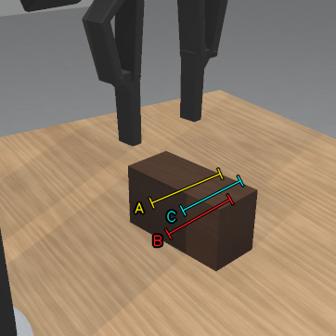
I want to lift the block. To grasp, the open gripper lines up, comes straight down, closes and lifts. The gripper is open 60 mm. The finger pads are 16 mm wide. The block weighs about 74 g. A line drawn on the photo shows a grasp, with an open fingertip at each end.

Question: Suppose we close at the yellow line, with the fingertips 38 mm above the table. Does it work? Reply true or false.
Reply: true
